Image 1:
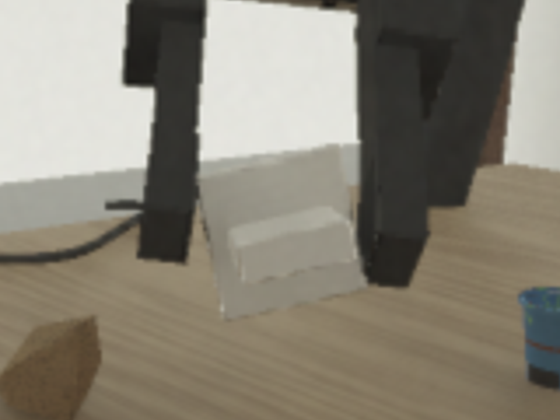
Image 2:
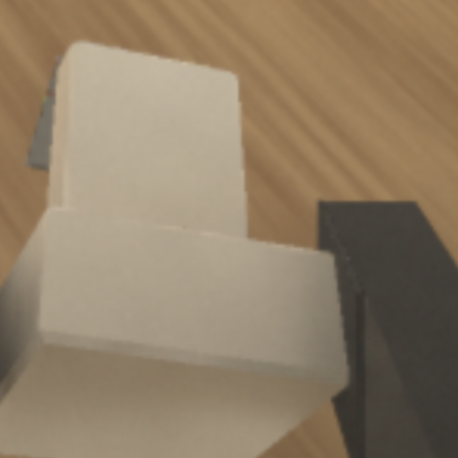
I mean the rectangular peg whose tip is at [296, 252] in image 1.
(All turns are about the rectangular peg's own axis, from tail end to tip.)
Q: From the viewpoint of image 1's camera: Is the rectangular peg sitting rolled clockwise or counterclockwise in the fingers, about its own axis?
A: Counterclockwise
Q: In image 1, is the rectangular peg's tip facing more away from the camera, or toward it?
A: Toward
